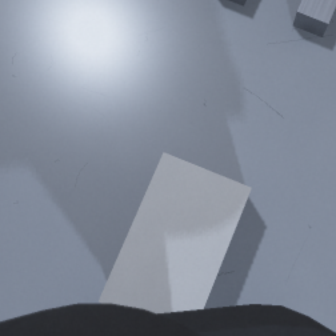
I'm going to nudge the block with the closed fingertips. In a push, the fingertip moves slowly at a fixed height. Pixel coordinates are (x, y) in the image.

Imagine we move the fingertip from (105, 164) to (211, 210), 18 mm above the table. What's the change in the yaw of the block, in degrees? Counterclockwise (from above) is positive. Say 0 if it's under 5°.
-40
